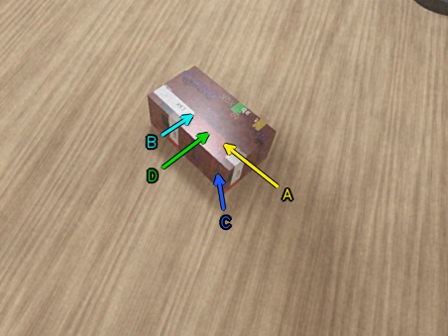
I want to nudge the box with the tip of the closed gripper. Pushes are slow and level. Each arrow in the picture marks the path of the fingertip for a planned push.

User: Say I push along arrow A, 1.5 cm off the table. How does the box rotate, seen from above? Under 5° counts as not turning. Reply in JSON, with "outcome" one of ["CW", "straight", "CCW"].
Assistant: {"outcome": "straight"}
